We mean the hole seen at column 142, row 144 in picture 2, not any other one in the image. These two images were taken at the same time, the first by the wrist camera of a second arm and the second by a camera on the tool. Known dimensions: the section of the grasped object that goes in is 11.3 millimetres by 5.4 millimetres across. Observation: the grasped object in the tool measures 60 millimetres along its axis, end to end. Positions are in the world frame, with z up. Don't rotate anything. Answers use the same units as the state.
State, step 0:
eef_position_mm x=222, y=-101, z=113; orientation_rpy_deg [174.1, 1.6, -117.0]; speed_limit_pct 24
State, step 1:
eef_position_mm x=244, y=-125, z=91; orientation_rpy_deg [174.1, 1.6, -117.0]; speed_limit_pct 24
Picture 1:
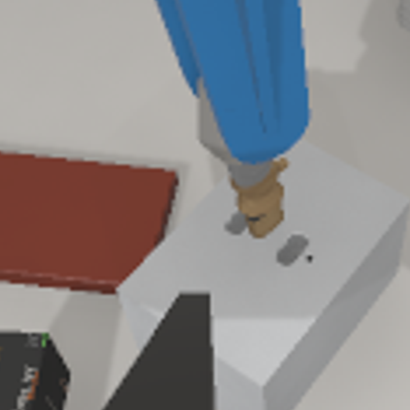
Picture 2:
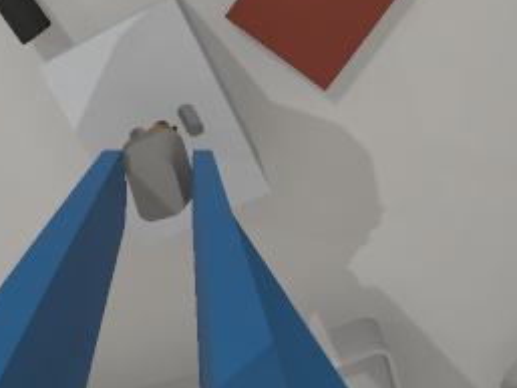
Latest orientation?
[174.1, 1.6, -117.0]
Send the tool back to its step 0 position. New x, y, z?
x=222, y=-101, z=113
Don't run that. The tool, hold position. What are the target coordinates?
x=244, y=-125, z=91
